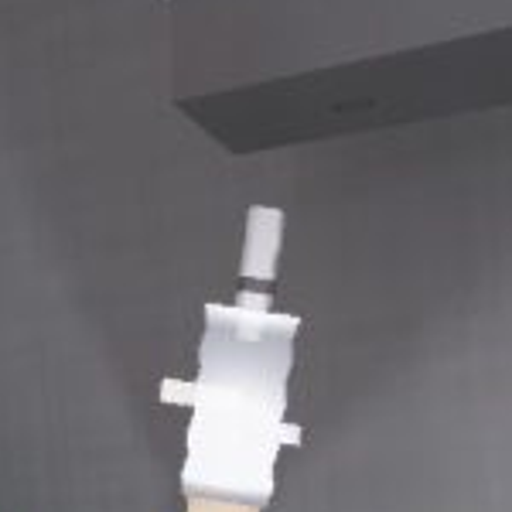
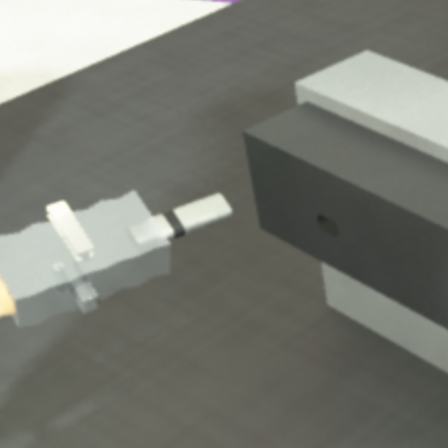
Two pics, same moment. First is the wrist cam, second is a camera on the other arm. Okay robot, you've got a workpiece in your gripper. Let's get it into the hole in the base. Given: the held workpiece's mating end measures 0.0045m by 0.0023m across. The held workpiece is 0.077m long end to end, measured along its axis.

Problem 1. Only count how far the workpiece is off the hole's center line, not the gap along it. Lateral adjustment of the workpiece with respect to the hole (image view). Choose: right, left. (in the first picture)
Right

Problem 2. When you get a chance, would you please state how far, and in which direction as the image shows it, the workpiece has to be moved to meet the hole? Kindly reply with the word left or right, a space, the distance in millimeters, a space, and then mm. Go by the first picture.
right 10 mm

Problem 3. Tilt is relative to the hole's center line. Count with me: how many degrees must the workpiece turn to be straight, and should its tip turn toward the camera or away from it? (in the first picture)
2 degrees, away from the camera.

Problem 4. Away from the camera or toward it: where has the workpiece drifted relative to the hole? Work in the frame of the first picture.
Toward it

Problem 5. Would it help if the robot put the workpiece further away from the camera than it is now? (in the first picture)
Yes

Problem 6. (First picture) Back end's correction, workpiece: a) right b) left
a

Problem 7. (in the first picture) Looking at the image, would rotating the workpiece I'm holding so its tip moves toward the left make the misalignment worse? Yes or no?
No

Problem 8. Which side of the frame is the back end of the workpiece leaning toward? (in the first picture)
Left
